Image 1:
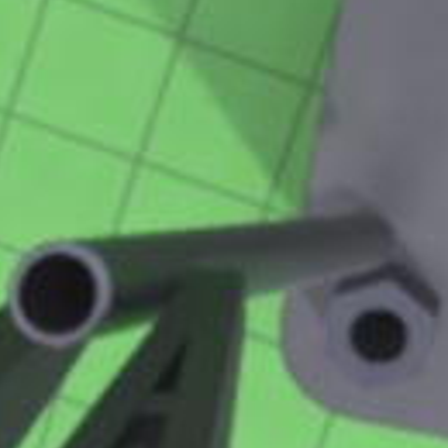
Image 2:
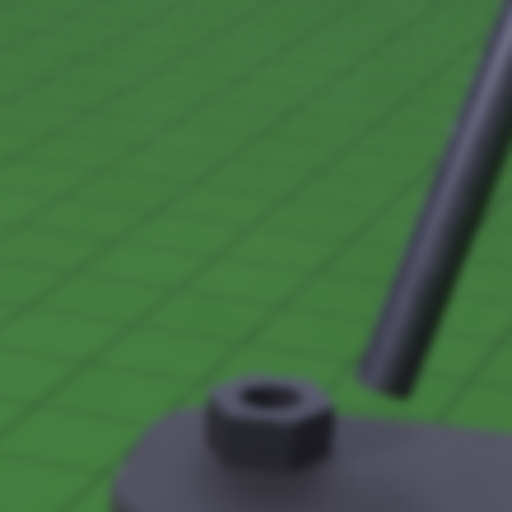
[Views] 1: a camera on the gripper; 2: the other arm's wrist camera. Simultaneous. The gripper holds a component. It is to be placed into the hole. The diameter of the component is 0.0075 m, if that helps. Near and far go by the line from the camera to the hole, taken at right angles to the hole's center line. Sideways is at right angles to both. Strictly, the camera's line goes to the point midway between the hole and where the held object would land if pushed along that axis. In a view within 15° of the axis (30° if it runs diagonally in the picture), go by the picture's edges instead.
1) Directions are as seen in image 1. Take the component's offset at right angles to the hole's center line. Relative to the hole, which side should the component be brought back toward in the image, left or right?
Right
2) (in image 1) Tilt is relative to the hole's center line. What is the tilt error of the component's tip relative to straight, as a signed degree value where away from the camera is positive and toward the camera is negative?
+15°
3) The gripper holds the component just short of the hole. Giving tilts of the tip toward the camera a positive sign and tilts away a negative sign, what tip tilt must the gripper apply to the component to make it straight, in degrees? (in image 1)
+15°
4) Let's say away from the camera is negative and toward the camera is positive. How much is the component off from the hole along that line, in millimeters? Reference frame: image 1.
+12.2 mm
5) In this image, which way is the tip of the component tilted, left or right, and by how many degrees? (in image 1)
Right, 10 degrees
